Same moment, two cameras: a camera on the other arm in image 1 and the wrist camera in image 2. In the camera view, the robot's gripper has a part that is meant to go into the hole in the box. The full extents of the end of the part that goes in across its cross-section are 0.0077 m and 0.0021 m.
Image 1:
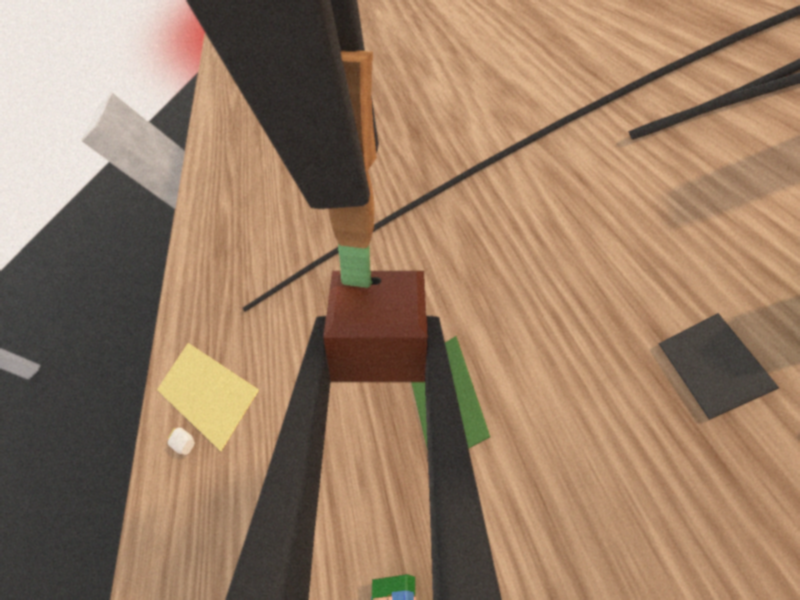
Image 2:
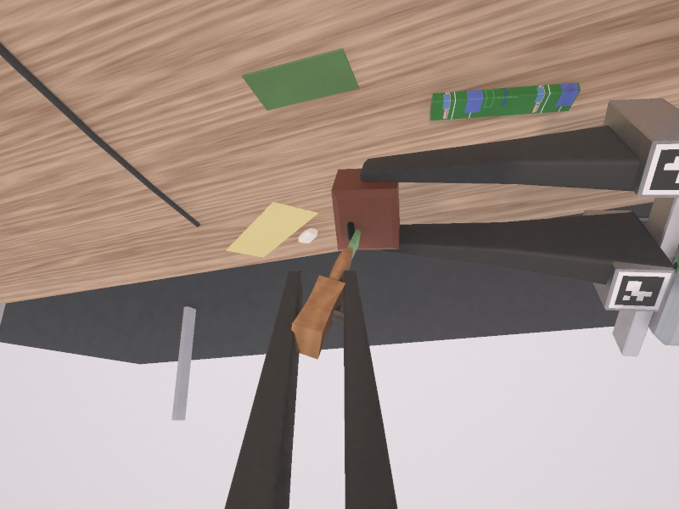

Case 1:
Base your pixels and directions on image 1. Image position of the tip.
(356, 283)
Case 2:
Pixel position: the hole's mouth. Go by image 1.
(364, 280)
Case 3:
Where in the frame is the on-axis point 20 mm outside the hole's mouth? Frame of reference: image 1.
(360, 217)
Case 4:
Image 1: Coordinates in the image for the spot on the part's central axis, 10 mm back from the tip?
(354, 249)
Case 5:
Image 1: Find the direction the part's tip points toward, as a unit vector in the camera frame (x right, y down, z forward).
[0.01, 0.80, 0.60]
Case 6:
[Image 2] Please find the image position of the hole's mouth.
(351, 231)
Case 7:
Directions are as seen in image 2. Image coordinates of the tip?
(357, 238)
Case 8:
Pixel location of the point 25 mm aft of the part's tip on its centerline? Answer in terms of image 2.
(336, 279)
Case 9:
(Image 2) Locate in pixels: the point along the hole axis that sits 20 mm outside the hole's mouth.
(345, 263)
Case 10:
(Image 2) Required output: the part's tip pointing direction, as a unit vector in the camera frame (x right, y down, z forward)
[0.29, -0.55, 0.78]
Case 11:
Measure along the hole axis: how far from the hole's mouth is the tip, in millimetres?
1.0 mm
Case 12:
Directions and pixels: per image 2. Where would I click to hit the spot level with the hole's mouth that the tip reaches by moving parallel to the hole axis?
(357, 236)
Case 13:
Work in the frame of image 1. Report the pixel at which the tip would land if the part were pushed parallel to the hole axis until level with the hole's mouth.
(356, 286)
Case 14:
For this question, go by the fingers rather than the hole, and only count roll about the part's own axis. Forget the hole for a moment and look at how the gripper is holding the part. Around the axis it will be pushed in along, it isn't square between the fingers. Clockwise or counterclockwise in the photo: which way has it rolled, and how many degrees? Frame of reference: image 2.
clockwise, 8 degrees
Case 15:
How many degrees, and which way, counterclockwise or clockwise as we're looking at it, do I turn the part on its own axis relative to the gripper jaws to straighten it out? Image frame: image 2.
8 degrees counterclockwise
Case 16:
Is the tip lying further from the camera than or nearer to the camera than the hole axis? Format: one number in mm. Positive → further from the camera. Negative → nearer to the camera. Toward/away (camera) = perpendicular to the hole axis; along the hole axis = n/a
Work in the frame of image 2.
1.4
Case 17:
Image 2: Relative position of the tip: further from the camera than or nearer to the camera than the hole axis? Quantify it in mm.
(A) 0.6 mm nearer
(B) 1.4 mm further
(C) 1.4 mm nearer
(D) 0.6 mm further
B
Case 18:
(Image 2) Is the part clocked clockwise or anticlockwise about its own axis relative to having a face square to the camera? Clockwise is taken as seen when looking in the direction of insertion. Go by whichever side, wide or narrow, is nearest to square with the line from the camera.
Anticlockwise
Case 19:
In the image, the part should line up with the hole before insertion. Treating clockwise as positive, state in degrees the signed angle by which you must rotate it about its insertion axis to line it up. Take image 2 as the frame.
-14°
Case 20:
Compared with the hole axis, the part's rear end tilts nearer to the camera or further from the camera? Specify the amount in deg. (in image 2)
3° further
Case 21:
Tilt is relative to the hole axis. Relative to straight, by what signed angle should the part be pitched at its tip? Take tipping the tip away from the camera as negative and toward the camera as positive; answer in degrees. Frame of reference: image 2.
-3°
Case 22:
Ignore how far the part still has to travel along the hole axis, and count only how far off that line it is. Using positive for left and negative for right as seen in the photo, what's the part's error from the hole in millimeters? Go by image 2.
-2.4 mm
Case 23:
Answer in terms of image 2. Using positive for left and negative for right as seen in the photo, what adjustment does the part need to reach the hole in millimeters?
+2.4 mm
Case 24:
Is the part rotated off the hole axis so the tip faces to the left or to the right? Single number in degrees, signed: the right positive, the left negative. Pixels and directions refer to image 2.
9
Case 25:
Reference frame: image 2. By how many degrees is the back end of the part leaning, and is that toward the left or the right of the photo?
9°, toward the left.
